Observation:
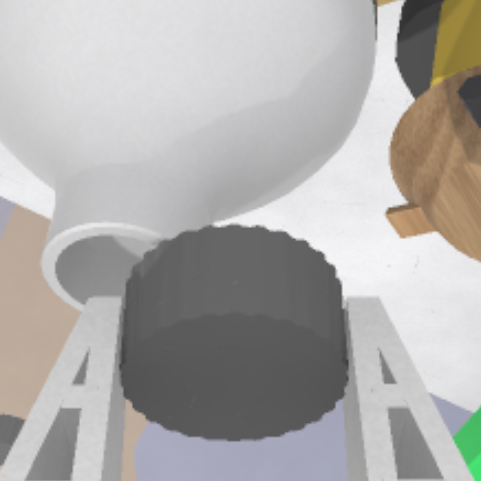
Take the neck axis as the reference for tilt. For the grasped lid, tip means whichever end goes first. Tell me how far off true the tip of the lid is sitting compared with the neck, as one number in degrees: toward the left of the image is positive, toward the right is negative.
5°
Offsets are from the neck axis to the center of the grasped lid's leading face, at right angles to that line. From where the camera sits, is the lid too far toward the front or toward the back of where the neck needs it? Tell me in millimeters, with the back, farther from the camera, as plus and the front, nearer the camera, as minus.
-4.6 mm
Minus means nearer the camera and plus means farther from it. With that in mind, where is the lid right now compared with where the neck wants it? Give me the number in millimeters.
-4.6 mm
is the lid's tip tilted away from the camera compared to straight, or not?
yes
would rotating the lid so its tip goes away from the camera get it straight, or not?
no
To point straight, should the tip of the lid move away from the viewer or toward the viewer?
toward
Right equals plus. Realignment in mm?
-15.6 mm
